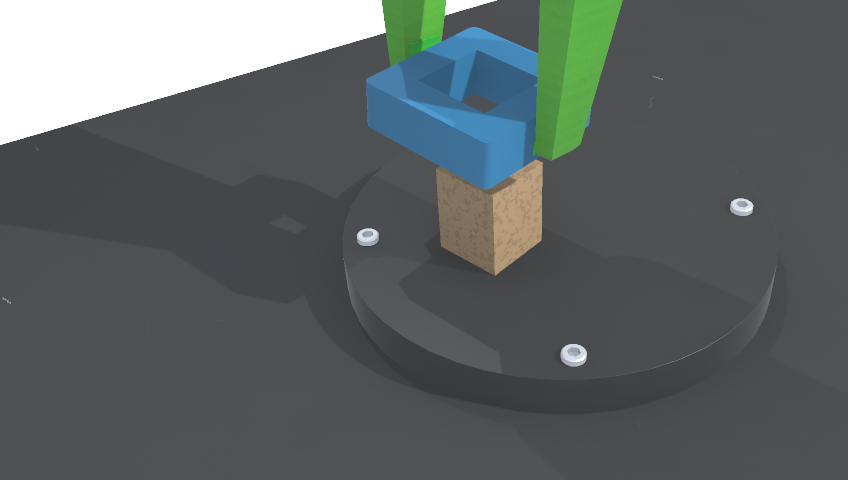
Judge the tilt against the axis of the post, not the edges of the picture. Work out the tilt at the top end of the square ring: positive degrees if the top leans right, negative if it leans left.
+3.9°
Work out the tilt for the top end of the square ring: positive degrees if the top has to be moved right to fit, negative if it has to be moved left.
-3.9°
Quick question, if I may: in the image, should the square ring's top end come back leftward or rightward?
It should come back 3.9° leftward.
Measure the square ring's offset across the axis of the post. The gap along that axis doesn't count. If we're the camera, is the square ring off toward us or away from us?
away from us
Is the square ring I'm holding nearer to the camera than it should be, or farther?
It's farther than it should be.
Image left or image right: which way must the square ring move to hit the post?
Image right
